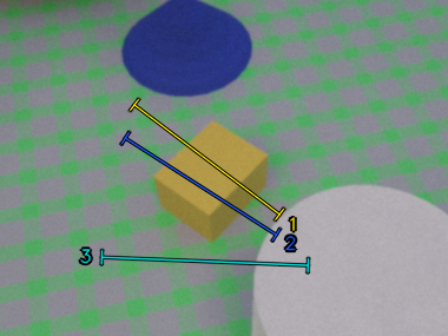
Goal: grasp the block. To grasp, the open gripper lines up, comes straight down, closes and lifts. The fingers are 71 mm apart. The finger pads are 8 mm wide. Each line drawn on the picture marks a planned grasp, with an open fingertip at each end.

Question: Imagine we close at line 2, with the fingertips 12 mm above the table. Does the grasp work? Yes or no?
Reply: Yes
